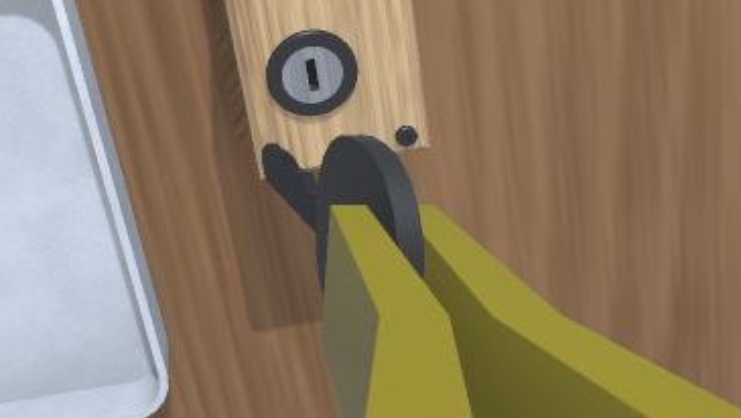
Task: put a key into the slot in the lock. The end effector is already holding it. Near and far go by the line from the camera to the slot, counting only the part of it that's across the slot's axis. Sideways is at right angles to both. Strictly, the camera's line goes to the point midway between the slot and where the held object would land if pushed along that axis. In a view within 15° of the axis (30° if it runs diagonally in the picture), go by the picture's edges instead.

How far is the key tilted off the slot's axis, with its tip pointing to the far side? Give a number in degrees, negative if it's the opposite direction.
6
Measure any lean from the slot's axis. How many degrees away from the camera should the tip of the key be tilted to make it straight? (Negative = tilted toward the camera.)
-6°
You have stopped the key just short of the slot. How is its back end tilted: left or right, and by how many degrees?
Right, 12°
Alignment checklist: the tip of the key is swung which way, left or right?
left
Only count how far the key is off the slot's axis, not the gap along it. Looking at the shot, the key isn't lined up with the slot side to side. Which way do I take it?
Right
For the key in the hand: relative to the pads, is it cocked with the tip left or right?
Left
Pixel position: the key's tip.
(267, 155)
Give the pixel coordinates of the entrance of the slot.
(312, 75)
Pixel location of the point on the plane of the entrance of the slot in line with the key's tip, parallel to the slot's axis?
(248, 84)
